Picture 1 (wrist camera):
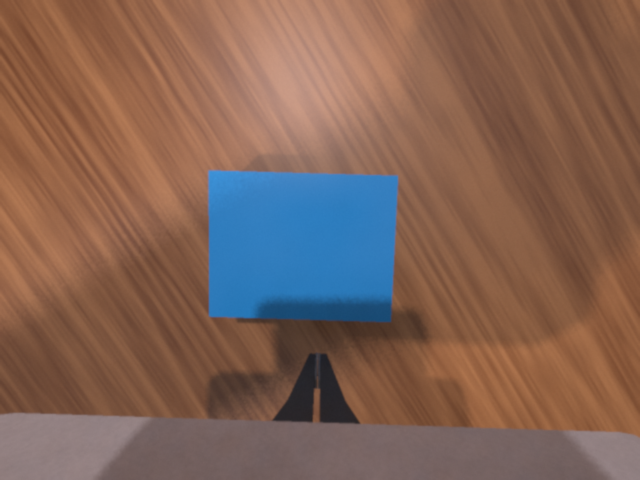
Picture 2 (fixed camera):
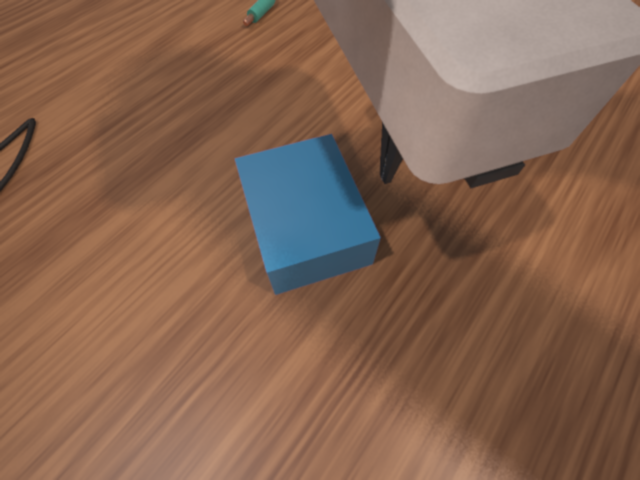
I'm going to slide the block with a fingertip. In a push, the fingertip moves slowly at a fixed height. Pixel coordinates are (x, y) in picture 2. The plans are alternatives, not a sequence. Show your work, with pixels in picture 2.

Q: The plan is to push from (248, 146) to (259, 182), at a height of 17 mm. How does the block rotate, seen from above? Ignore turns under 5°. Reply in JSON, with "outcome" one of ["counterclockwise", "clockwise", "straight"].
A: Center of mass: (304, 212)
Looking along the push, its line passes 19 mm right of the center of mass.
Pushing on the right turns it counterclockwise.
Answer: {"outcome": "counterclockwise"}

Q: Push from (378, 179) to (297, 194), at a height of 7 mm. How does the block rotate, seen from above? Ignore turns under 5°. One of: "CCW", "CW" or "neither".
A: Center of mass: (304, 212)
Looking along the push, its line passes 19 mm right of the center of mass.
Pushing on the right turns it counterclockwise.
Answer: CCW

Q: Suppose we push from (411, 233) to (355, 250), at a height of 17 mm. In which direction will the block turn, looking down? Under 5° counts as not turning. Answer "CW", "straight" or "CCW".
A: Center of mass: (304, 212)
Looking along the push, its line passes 32 mm left of the center of mass.
Pushing on the left turns it clockwise.
Answer: CW
